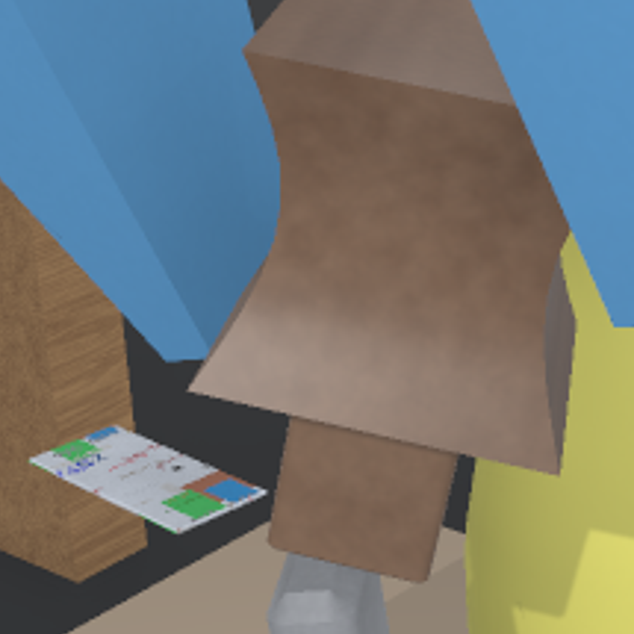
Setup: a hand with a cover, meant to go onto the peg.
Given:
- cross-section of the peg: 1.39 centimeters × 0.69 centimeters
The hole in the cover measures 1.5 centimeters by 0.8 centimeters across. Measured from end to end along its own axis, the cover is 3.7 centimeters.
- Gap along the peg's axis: 2 mm
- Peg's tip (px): (318, 558)
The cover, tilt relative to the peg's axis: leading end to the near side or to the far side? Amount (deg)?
Far side, 4 degrees
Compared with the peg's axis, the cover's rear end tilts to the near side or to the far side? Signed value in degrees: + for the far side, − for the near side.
-4
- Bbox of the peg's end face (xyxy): [284, 525, 349, 593]
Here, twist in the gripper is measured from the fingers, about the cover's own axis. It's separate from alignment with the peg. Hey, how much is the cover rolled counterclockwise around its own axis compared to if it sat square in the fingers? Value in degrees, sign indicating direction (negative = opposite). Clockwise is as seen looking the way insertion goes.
31
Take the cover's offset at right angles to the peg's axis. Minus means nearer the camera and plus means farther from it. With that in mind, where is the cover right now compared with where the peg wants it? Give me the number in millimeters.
+3 mm
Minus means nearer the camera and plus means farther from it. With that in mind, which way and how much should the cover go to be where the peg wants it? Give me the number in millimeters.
-3 mm
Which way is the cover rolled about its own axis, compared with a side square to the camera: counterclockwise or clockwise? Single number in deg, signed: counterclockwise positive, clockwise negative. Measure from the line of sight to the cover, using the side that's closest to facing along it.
-2
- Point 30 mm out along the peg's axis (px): (247, 181)
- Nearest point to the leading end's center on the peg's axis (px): (313, 533)
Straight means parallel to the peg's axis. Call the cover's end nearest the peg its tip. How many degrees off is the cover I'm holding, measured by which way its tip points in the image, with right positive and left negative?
-19°
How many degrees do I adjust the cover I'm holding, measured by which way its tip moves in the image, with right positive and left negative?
19°
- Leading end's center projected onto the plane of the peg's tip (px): (367, 533)
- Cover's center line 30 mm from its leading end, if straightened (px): (297, 131)
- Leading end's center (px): (363, 509)
